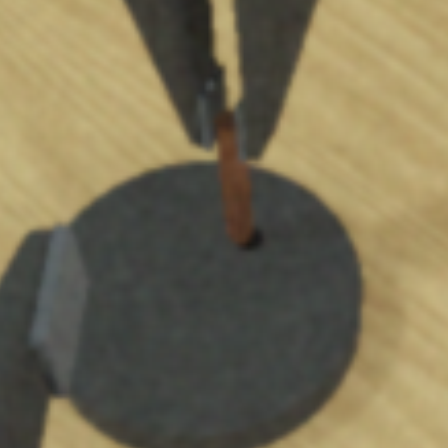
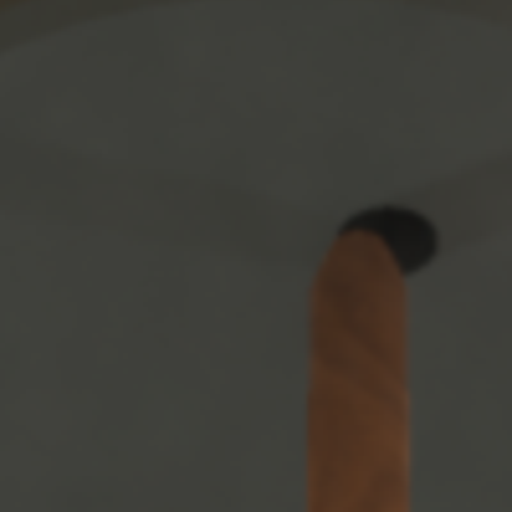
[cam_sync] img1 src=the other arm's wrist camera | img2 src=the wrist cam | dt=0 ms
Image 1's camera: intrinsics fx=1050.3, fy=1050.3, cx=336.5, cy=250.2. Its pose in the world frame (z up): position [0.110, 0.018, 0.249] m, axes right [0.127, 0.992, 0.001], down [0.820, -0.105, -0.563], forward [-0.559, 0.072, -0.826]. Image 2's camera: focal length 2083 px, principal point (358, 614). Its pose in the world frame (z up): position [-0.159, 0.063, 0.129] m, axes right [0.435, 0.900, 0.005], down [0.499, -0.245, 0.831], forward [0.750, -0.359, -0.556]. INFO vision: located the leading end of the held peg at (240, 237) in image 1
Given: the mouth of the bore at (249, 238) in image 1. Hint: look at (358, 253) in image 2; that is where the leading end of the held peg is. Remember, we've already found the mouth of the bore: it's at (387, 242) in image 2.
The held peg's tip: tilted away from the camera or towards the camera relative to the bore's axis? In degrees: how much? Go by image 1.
Towards, 4°
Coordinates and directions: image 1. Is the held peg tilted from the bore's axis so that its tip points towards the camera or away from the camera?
Towards
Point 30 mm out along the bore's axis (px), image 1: (240, 168)
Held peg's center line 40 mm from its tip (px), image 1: (231, 133)
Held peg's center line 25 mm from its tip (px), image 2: (358, 500)
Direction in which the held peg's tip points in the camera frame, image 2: [0.00, -0.79, 0.61]
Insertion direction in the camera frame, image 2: [0.00, -0.83, 0.56]
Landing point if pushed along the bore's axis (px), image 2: (358, 250)
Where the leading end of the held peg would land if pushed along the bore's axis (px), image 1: (240, 238)
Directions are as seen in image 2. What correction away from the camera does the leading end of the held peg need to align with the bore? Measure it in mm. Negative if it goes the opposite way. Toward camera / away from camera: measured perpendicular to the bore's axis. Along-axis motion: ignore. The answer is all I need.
-1
